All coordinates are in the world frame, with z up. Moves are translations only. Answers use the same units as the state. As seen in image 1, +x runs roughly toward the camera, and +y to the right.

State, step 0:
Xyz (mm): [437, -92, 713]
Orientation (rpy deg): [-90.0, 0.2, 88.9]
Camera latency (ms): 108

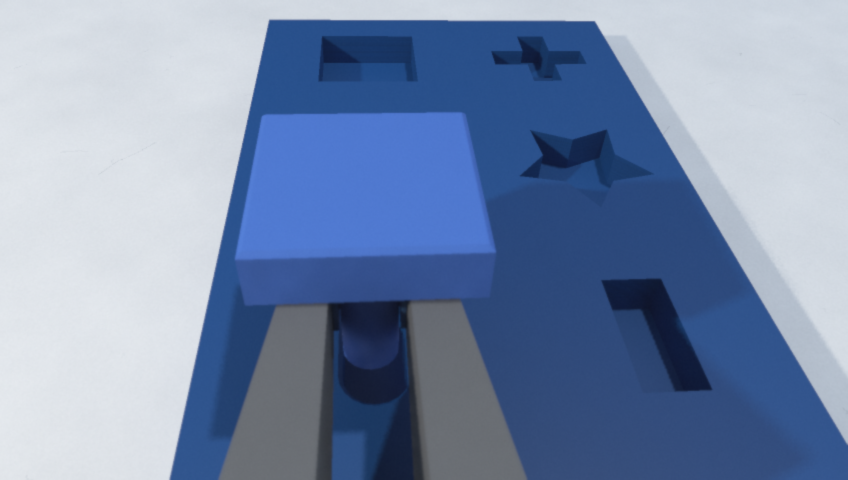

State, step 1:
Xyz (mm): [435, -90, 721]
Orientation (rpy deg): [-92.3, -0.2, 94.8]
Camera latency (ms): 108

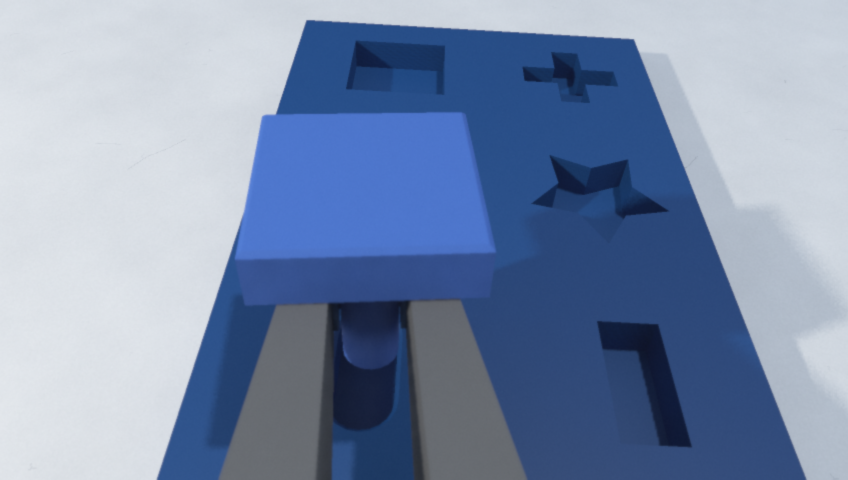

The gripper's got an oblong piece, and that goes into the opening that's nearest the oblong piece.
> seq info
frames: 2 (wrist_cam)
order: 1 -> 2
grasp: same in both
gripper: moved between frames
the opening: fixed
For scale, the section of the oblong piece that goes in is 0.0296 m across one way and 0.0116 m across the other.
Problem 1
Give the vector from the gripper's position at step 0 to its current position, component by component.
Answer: [-2, 2, 8]
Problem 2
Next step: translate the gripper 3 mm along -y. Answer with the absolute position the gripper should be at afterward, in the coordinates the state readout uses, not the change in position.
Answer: [435, -93, 721]
